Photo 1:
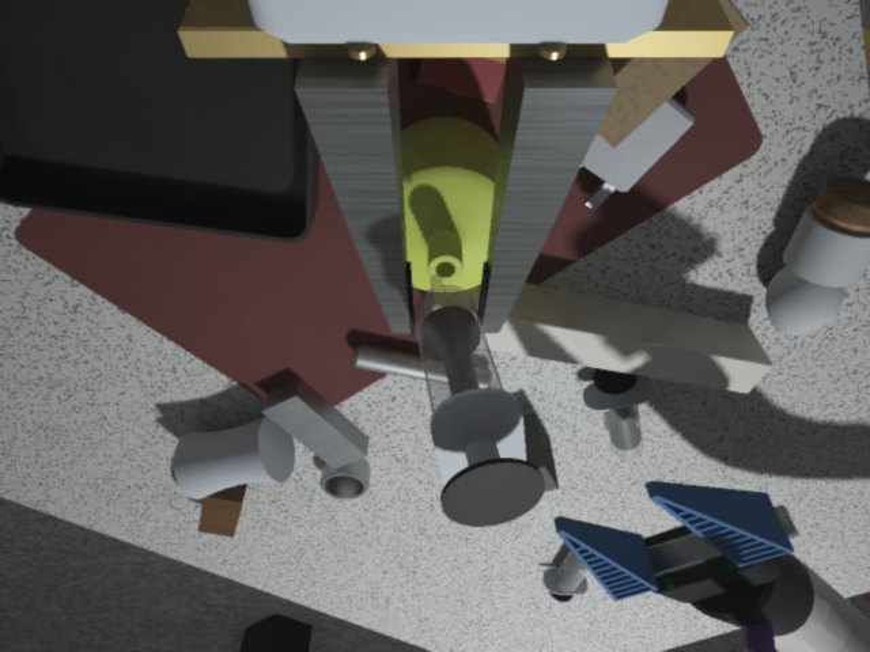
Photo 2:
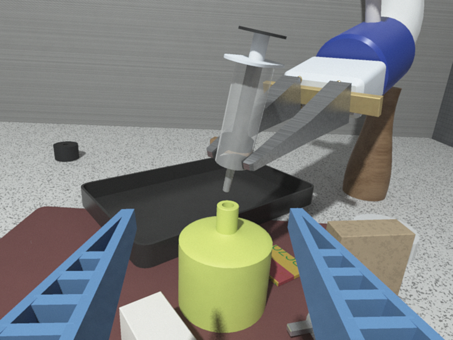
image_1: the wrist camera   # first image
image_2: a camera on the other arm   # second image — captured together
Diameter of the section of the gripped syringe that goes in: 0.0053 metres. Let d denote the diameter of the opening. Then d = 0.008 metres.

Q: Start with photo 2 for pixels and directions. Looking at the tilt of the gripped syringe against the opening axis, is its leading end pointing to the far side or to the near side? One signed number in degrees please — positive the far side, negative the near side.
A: +3
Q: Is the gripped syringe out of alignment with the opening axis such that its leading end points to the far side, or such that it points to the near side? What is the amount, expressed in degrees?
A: Far side, 3 degrees
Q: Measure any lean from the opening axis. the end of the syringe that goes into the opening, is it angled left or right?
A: left
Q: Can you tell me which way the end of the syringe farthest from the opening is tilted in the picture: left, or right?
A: Right
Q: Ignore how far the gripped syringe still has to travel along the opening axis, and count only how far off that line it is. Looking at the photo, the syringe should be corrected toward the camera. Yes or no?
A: Yes
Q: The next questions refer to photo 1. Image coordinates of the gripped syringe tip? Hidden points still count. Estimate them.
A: x=435, y=278
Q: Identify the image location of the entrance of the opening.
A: x=445, y=270
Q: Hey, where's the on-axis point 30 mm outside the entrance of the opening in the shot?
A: x=446, y=320
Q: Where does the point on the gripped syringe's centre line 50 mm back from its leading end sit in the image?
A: x=458, y=367
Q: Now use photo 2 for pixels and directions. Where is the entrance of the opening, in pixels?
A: x=228, y=205
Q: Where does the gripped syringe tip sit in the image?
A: x=226, y=190
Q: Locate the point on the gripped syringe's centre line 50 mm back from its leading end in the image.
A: x=243, y=116
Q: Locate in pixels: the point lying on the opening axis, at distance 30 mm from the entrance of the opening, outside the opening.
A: x=230, y=161
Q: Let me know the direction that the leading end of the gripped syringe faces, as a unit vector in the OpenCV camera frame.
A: [-0.20, 0.90, 0.39]
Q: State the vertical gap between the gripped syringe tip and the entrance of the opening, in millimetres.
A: 8.4 mm
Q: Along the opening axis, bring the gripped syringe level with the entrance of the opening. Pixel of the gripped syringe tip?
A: x=225, y=202
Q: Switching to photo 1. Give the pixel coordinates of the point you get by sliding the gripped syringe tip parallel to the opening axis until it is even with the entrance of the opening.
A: x=435, y=266
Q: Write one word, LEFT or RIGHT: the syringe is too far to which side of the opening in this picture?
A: LEFT
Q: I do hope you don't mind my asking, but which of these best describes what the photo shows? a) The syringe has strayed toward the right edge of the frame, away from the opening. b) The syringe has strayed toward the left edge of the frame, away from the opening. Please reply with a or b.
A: b
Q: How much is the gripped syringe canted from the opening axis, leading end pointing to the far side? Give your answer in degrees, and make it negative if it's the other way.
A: +3
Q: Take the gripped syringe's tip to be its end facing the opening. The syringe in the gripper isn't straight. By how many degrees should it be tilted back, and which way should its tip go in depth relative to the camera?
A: 3°, tip toward the camera
